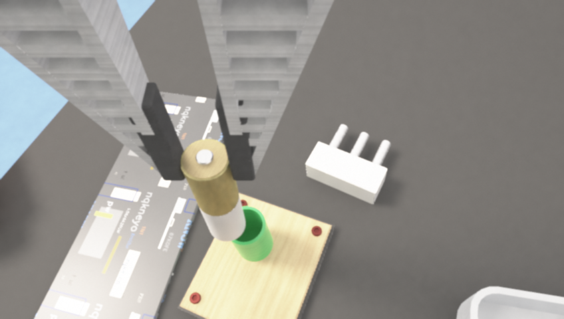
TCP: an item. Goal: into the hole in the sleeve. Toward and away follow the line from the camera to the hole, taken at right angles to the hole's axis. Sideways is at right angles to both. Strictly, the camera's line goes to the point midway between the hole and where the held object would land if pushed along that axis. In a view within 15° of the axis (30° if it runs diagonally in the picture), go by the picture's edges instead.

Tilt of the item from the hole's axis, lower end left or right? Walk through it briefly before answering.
Lower end at (227, 224)
50 mm back along its center line: (205, 158)
If it were straight, that would be at (187, 161)
The difference has a component of 16.5 px right
At about 3.56 px/mm, that's 16.5 / 3.56 = 4.6 mm
Its top leans asin(4.6 / 50) = 5° that way, so its lower end points left
Final answer: left
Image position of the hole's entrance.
(245, 225)
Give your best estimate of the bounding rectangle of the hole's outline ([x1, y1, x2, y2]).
[228, 208, 262, 242]
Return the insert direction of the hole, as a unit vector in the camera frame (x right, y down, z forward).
[0.10, 0.50, 0.86]
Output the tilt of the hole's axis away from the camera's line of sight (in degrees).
24 degrees
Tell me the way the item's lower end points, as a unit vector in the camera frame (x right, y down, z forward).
[0.00, 0.52, 0.86]
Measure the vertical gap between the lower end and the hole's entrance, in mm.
8.8 mm
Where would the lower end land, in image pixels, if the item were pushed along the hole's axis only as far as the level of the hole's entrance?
(232, 232)
